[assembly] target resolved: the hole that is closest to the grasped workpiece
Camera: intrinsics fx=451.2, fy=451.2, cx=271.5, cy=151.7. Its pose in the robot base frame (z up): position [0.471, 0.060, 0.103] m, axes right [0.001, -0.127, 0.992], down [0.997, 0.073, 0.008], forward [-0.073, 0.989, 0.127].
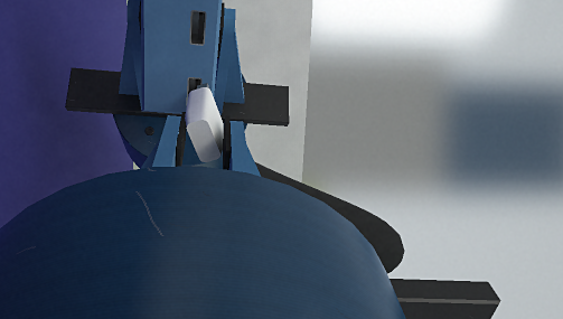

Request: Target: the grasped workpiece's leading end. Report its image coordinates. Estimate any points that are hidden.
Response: (207, 97)
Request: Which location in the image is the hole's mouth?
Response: (194, 92)
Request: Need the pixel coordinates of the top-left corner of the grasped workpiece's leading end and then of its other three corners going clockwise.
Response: (196, 85), (207, 82), (217, 108), (206, 111)
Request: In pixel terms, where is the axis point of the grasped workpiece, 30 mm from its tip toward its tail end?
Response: (204, 131)
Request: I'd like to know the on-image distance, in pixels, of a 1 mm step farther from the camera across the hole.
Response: 2.2
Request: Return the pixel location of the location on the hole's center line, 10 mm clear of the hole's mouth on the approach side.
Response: (193, 103)
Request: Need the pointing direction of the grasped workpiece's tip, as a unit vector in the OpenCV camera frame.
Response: [-0.09, -0.51, 0.86]
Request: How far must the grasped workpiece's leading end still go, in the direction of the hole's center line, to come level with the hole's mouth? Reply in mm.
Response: 4 mm
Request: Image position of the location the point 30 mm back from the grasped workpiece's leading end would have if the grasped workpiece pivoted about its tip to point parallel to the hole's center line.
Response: (206, 134)
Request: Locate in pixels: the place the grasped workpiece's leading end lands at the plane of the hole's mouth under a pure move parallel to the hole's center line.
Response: (207, 93)
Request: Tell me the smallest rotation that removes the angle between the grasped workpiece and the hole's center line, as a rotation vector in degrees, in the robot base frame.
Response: [-1, -1, 2]
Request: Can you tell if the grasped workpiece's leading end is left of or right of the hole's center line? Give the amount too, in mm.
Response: Right, 5 mm
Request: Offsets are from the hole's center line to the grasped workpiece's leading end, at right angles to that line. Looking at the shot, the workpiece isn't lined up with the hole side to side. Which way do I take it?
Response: Left
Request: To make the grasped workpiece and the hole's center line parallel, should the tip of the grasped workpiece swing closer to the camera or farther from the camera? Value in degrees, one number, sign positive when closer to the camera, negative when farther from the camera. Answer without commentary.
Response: 2
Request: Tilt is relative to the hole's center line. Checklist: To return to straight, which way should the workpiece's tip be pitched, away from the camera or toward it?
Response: The tip should be pitched 2° toward the camera.
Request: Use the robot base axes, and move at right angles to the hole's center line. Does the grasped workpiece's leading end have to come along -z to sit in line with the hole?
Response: Yes
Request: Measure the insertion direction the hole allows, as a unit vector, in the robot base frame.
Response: [-0.59, 0.80, -0.01]
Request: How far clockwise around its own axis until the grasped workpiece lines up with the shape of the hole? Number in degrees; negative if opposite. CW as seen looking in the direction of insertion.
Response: 23
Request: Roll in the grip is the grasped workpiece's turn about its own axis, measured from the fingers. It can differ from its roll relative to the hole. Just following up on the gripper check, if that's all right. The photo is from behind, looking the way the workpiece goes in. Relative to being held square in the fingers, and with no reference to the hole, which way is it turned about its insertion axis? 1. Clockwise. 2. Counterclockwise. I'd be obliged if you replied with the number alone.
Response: 2
